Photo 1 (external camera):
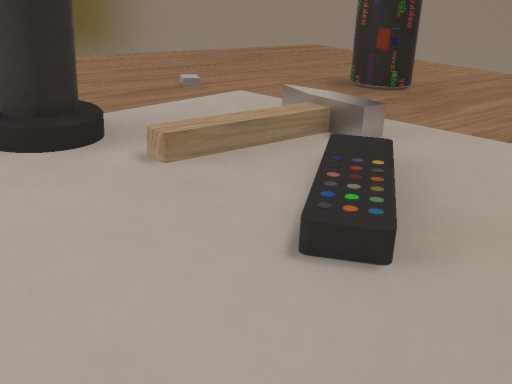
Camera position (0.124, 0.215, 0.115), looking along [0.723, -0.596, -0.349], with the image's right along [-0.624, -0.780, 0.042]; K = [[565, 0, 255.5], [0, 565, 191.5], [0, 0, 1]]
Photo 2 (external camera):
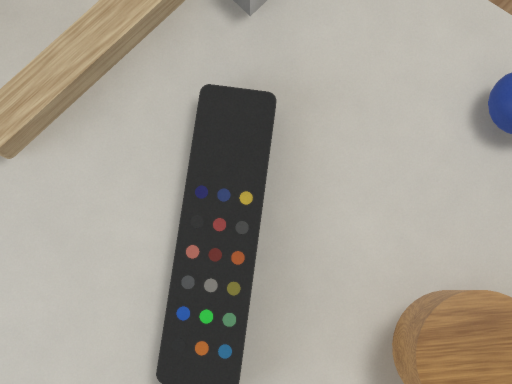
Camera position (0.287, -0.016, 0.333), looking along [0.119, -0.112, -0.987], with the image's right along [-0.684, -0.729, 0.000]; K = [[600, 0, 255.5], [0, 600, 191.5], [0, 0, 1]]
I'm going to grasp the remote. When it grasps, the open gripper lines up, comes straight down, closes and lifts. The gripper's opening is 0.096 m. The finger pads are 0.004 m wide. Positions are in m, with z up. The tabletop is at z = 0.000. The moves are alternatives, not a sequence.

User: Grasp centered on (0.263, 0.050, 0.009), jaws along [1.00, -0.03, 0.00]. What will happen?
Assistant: A finger catches its edge, and pushes it aside.

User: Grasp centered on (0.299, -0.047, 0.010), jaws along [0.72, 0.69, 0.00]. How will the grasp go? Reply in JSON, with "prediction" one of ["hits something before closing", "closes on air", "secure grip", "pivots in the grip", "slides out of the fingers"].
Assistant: {"prediction": "hits something before closing"}
